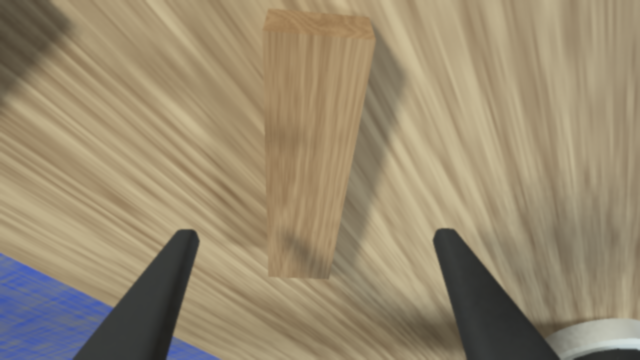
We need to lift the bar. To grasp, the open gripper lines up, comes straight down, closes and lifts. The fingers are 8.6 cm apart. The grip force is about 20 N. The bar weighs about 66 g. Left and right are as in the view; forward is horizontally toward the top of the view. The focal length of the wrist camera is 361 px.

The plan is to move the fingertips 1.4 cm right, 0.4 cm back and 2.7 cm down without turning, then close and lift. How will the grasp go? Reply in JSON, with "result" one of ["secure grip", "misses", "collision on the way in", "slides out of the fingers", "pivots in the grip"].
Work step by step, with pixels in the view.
Open fingertips: (249, 190) and (450, 190)
Their height above the table: 2.9 cm
Way in: clear.
Between the pads: nothing. They close 0.8 cm short of it.
Answer: {"result": "misses"}

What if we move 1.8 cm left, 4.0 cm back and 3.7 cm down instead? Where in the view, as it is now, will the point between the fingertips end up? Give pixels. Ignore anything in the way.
(282, 226)

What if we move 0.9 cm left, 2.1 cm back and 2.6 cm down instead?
(296, 219)

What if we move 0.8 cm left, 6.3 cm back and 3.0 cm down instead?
(302, 262)

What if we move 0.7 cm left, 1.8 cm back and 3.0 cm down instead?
(301, 206)
